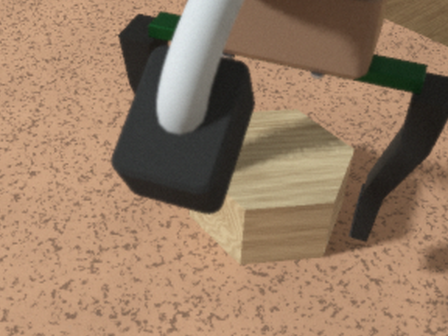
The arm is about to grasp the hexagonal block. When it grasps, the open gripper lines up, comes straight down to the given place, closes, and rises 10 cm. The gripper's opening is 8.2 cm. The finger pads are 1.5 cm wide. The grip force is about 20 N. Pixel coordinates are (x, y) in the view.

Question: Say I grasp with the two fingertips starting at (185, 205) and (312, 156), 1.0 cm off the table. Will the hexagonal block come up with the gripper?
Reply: Yes.
